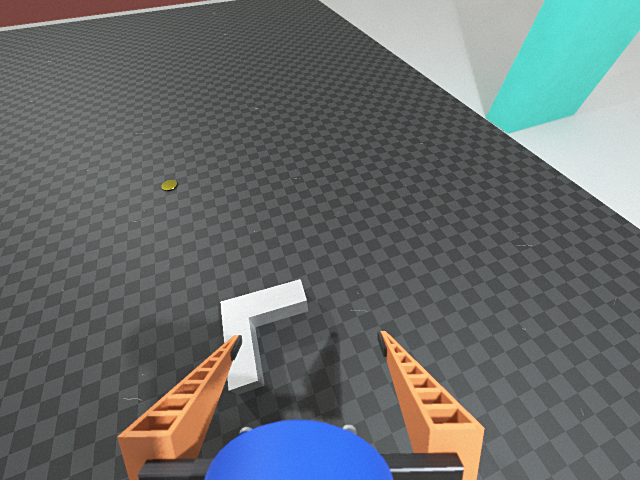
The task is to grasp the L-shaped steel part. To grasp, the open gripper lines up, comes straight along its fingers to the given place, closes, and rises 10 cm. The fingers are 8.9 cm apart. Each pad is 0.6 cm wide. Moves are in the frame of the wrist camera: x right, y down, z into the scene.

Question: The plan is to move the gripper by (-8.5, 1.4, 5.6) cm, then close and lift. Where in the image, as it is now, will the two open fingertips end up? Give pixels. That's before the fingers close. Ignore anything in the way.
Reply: (163, 330) and (265, 328)

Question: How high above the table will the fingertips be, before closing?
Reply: 1.5 cm

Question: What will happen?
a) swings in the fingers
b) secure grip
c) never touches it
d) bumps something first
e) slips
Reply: b
